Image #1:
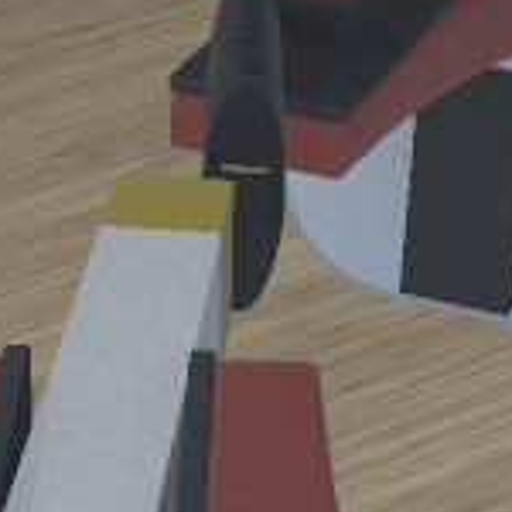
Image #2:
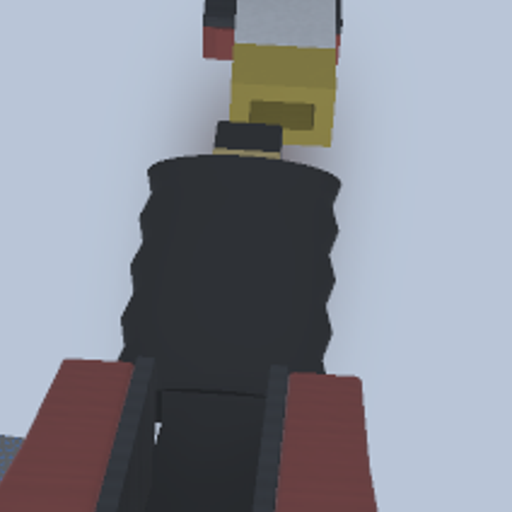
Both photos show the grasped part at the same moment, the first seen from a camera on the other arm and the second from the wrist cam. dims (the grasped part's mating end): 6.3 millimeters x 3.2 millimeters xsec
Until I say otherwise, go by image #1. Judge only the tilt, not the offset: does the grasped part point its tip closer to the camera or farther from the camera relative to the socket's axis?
closer
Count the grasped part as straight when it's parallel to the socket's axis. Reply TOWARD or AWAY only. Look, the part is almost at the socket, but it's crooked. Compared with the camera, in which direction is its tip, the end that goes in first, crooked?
TOWARD
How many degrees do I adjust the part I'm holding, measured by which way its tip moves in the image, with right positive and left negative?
-5°
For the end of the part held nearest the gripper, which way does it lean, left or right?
left
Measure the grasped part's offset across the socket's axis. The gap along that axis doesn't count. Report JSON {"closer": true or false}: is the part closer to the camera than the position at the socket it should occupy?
{"closer": false}
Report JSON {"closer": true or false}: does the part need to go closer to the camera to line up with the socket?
{"closer": true}
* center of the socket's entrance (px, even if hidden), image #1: (175, 248)
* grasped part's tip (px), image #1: (242, 236)
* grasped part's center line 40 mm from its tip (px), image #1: (244, 28)
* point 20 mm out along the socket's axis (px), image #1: (210, 116)
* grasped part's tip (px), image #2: (250, 134)
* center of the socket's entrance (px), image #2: (281, 115)
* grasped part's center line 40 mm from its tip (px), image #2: (206, 490)
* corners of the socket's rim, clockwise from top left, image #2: (249, 100), (315, 103), (312, 131), (248, 127)
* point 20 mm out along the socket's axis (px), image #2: (277, 250)
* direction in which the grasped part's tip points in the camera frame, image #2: [0.04, -0.72, 0.69]
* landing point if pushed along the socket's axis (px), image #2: (252, 85)
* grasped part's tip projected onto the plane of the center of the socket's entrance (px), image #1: (230, 293)
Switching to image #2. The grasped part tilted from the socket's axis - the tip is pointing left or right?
right
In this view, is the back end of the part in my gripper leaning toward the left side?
Yes
